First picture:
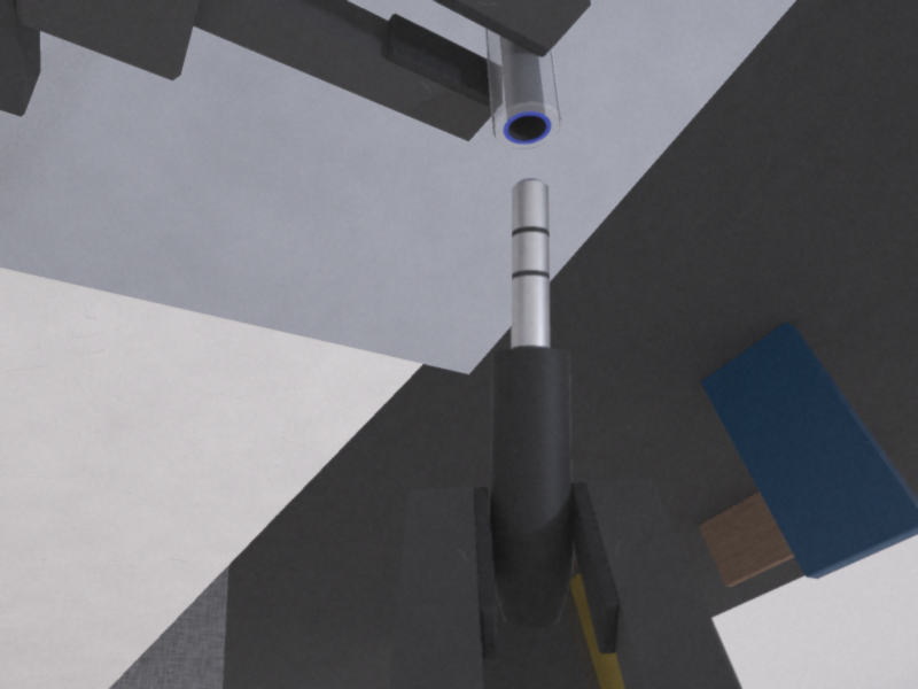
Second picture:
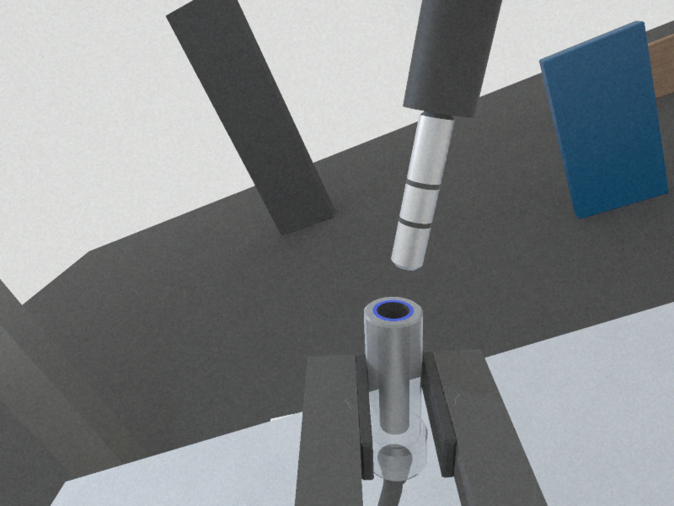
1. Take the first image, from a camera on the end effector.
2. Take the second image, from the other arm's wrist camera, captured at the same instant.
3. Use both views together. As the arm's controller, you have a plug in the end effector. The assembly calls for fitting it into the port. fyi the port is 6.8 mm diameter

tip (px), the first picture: [530, 183]
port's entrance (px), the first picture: [527, 128]
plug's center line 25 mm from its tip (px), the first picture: [530, 324]
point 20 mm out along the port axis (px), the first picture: [537, 227]
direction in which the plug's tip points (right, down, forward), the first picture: [0.02, -0.98, 0.19]
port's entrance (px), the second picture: [393, 310]
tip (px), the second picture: [406, 265]
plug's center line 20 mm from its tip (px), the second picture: [426, 167]
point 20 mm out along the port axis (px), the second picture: [392, 217]
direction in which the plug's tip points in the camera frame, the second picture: [-0.14, 0.93, 0.34]
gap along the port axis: 9 mm
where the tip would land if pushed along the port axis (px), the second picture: [406, 304]
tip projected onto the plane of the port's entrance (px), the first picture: [526, 141]

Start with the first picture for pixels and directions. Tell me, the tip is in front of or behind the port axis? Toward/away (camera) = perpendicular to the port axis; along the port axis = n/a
behind

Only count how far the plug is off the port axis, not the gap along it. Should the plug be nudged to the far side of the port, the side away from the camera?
No

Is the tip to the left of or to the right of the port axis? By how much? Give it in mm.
0 mm

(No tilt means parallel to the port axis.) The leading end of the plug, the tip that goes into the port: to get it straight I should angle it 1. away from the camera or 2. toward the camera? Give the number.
1

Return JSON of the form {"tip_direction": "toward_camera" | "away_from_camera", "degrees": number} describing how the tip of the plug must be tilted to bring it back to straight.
{"tip_direction": "away_from_camera", "degrees": 10}

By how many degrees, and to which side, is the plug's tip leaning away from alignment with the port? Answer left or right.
5 degrees, right

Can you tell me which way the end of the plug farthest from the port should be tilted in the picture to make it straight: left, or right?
Right
